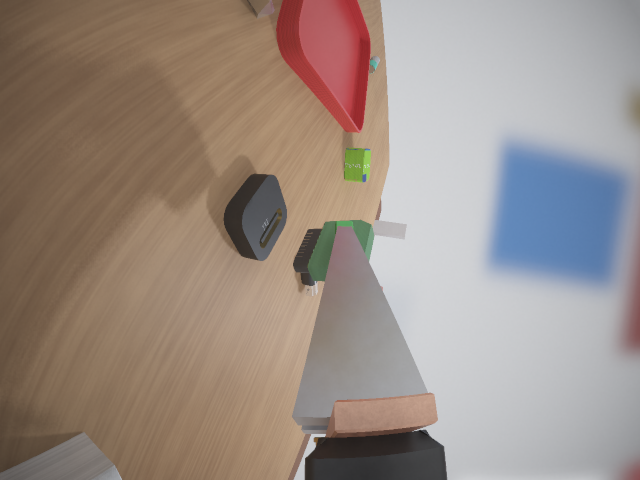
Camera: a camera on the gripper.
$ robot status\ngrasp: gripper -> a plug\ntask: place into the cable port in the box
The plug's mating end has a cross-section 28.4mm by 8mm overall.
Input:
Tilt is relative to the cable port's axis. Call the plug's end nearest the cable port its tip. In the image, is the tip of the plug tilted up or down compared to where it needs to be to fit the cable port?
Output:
down
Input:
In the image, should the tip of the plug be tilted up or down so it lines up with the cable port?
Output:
up
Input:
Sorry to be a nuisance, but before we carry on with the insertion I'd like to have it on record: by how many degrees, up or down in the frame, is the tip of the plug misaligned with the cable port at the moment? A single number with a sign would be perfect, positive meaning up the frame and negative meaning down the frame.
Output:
-10°
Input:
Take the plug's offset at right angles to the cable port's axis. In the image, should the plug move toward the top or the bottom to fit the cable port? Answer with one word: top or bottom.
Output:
top
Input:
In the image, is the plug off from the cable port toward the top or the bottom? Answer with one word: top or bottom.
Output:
bottom
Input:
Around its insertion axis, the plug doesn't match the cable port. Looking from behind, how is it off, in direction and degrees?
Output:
Clockwise by 5°
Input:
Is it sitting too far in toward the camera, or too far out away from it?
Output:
Too far in toward the camera
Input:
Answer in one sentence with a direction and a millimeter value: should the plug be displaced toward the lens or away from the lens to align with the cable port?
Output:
It should be displaced 6.5 mm away from the lens.
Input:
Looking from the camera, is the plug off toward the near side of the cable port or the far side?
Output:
Near side
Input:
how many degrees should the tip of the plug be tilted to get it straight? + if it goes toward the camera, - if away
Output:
+5°
